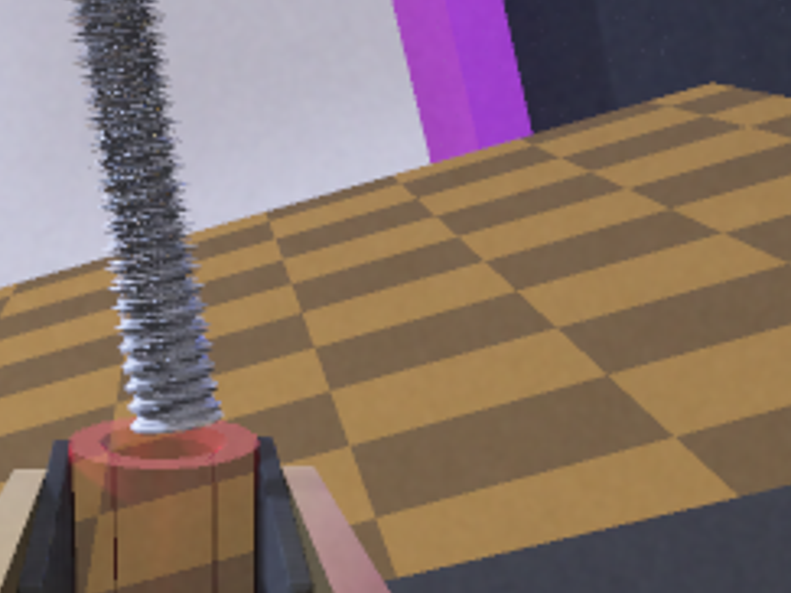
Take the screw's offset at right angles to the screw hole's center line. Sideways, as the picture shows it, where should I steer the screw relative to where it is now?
Further left
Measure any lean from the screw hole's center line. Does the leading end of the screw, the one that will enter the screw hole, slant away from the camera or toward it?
toward
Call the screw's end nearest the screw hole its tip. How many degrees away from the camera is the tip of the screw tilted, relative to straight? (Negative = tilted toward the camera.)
-7°
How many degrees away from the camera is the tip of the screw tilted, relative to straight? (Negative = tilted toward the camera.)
-7°
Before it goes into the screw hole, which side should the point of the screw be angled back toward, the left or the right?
It should be angled back toward the left.
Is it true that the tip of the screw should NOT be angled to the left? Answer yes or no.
no
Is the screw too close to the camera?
Yes.
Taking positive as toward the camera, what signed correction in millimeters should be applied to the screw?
-9.4 mm
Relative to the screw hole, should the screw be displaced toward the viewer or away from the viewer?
Away from the viewer
